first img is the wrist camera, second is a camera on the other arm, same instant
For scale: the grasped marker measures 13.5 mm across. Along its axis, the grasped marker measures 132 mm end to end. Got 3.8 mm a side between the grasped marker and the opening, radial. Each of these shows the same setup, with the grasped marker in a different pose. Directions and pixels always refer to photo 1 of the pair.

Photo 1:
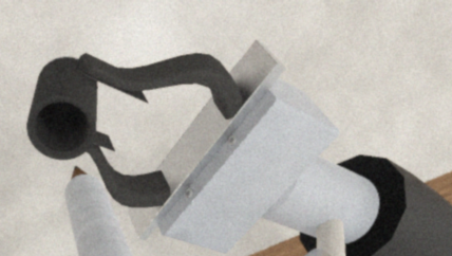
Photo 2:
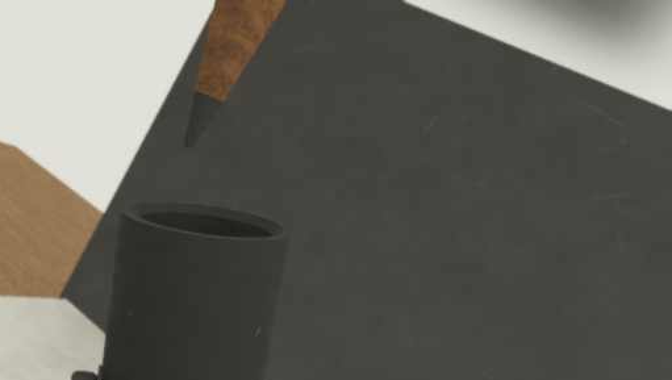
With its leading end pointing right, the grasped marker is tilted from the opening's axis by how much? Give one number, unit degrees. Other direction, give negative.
-6.8
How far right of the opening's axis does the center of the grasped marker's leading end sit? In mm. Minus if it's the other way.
+7.2

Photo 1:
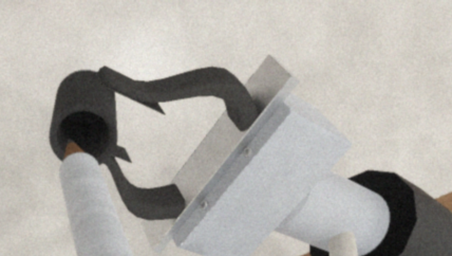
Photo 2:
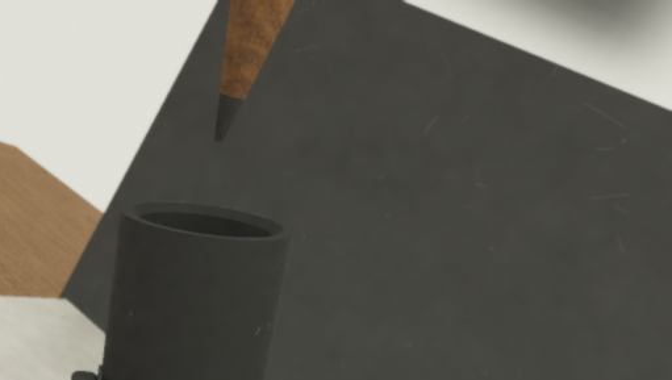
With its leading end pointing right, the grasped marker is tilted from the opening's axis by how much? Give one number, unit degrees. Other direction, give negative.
-8.6
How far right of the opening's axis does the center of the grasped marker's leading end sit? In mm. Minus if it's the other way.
-5.1

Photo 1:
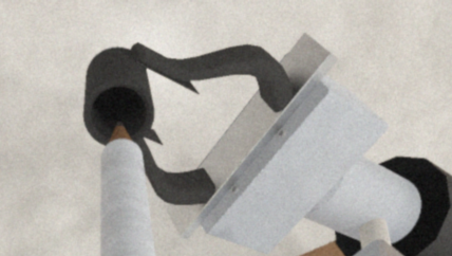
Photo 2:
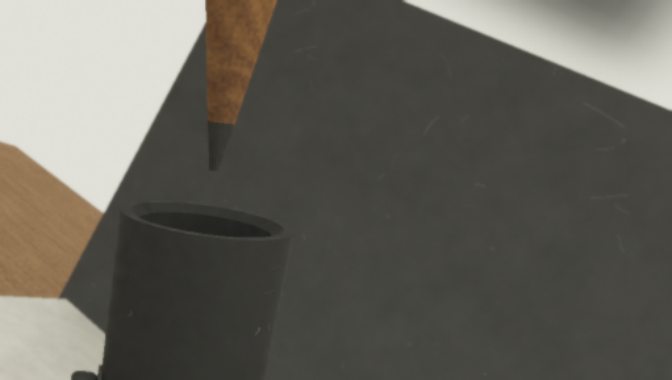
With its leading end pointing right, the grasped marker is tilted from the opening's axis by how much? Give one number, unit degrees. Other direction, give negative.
0.0
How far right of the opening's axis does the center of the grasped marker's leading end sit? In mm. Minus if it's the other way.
0.0

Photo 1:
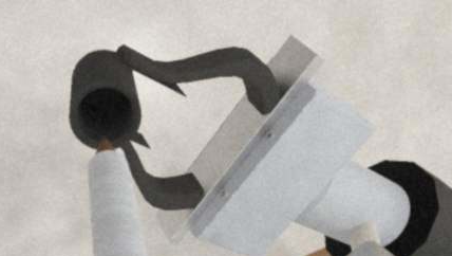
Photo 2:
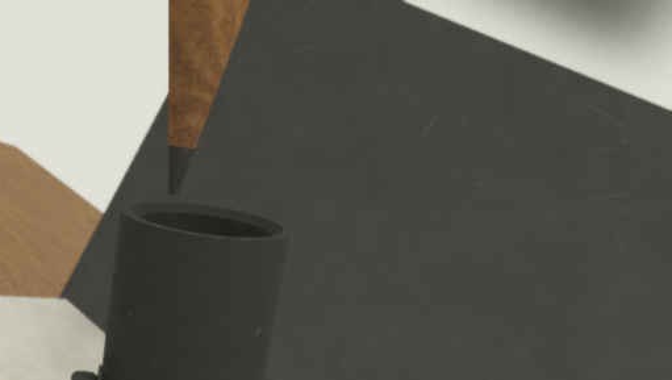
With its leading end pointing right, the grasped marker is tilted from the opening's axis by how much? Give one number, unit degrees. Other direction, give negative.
-1.7
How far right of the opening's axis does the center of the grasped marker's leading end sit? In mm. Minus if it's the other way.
-1.2

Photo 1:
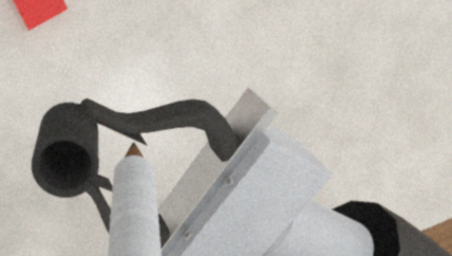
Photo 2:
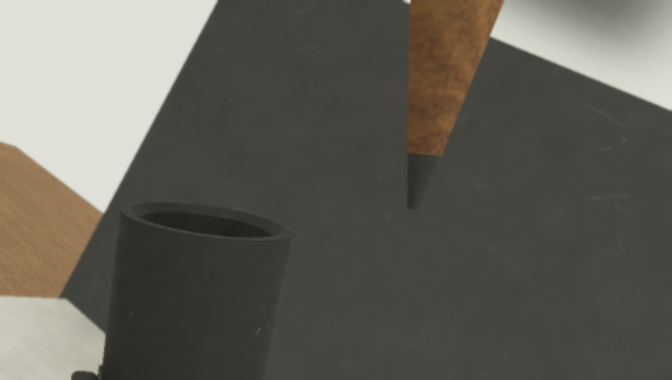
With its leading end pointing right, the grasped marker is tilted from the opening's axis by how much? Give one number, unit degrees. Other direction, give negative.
+3.2
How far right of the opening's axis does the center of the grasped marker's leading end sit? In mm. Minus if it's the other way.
+26.6
